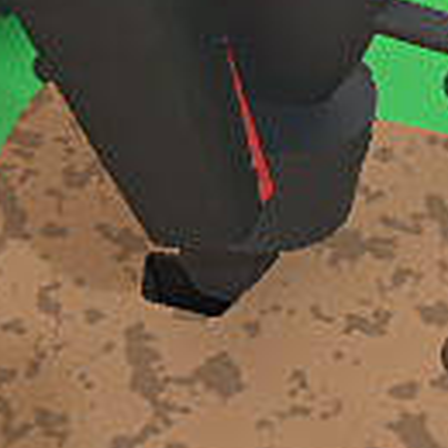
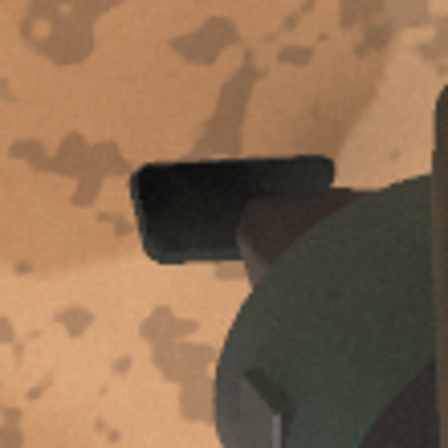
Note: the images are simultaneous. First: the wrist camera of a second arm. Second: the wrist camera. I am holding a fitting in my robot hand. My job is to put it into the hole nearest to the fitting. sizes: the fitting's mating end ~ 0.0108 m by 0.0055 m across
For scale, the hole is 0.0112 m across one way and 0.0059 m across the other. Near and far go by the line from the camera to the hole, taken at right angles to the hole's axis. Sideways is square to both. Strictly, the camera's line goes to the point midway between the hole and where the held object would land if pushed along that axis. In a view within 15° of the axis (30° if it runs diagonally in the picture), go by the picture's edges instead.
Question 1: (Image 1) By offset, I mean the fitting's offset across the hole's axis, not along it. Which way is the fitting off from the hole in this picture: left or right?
right
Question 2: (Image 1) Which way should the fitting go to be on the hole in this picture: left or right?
left
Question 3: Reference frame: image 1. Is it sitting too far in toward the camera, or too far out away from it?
Too far in toward the camera
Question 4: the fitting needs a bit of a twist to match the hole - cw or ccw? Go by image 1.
cw
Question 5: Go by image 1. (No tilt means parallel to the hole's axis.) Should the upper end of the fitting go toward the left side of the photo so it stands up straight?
Yes
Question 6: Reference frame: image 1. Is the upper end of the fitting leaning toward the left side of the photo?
No
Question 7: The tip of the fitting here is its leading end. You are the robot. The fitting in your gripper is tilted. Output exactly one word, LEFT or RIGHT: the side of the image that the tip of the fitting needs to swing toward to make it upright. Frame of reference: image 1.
RIGHT
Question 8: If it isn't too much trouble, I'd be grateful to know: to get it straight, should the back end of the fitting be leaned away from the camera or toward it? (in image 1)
Toward
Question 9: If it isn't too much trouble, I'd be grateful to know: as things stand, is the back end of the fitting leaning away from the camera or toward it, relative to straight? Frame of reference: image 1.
Away
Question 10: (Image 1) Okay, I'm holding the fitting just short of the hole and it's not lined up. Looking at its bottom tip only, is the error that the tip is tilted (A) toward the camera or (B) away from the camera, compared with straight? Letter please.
A
